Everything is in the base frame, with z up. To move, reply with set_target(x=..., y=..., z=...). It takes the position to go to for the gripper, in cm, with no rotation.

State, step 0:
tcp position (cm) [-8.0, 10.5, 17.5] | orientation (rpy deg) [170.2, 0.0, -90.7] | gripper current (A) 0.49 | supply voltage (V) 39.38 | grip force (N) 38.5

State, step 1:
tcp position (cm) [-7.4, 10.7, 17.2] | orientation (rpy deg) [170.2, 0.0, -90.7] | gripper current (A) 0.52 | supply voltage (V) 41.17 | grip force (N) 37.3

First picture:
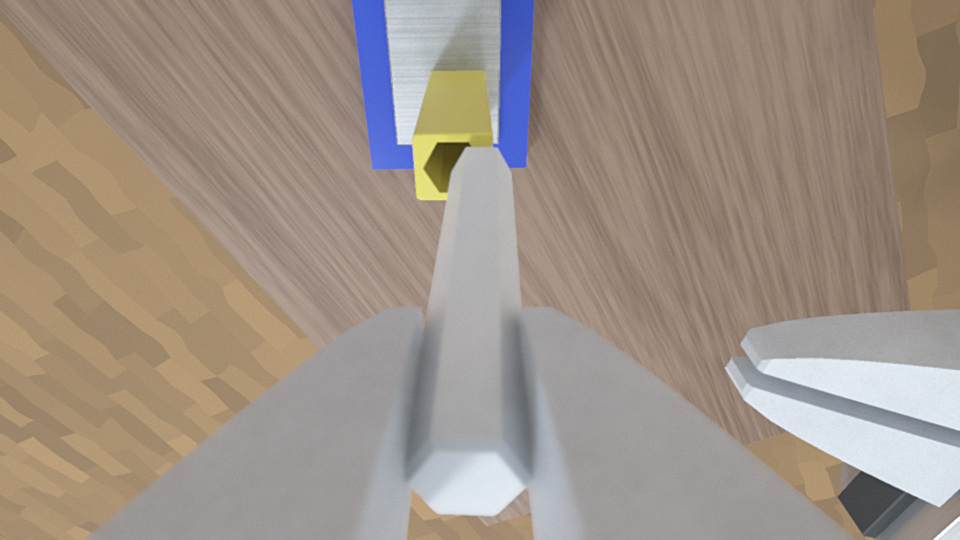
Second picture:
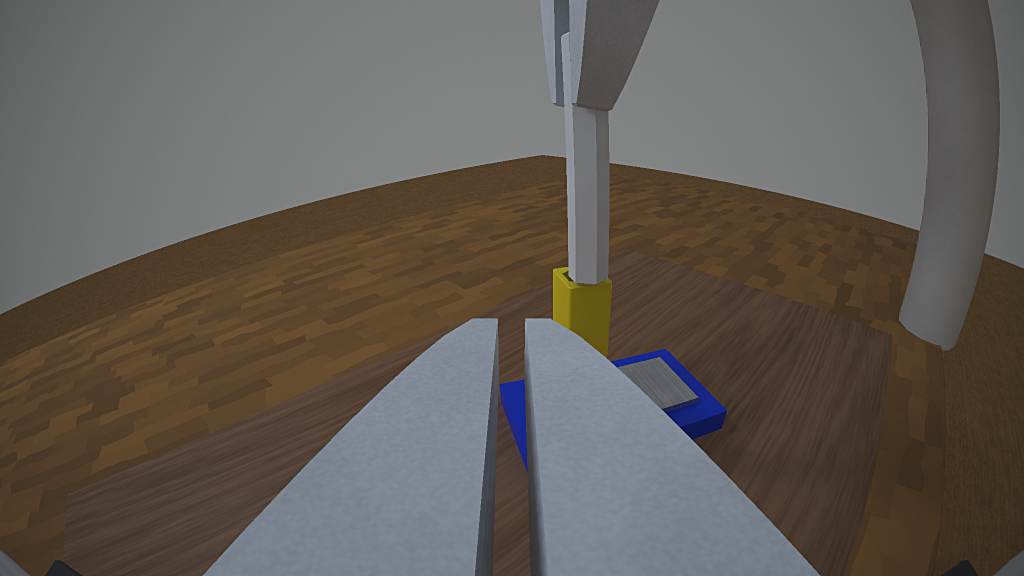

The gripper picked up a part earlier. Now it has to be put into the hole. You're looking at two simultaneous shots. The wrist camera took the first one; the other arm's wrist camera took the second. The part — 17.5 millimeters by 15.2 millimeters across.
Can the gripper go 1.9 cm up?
set_target(x=-7.4, y=10.7, z=19.1)
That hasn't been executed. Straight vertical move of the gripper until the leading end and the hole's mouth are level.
set_target(x=-7.4, y=10.7, z=17.1)
